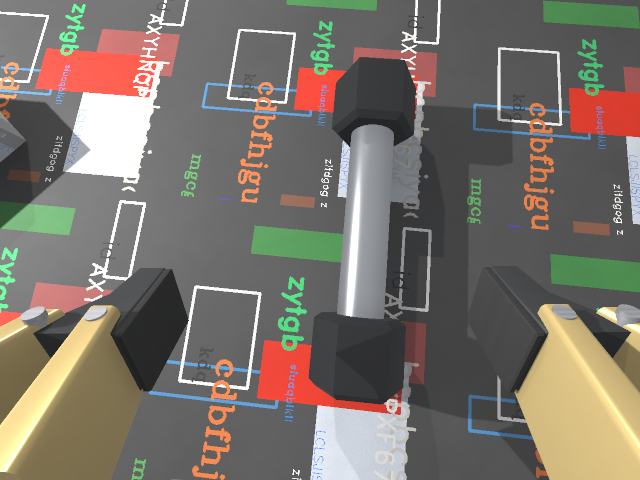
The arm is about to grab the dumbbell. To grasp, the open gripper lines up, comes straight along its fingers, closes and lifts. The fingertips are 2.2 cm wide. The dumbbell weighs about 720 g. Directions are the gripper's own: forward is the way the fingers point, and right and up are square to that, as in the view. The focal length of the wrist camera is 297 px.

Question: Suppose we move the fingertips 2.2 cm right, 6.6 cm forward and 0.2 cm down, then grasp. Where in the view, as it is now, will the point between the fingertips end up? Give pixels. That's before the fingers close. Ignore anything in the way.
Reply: [368, 213]

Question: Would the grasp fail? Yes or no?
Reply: No

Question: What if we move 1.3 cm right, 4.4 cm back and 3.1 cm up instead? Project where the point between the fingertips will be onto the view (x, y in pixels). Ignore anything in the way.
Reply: [420, 329]

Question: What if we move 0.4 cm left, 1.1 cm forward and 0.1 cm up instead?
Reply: [314, 270]

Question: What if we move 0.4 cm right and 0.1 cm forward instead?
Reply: [337, 292]

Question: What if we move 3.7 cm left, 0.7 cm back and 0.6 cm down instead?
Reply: [209, 323]
